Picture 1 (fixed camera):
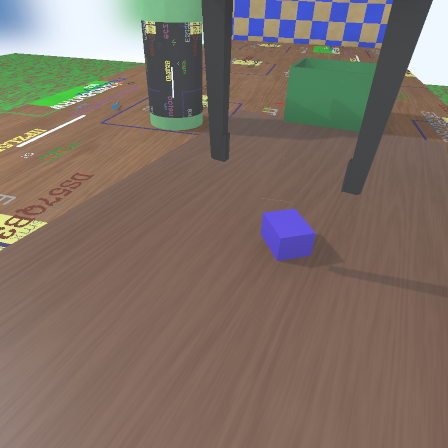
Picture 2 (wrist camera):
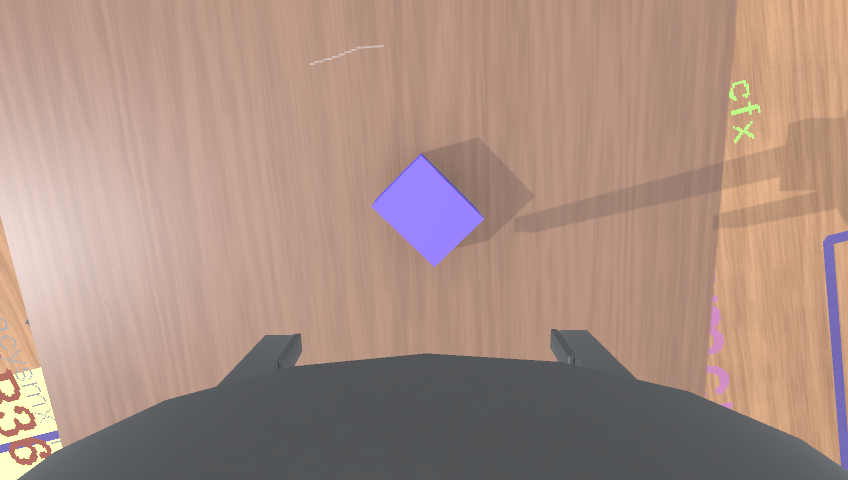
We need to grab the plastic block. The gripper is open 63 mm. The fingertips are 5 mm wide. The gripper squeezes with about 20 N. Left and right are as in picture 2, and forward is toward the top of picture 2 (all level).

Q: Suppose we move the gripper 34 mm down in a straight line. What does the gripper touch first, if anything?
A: Nothing
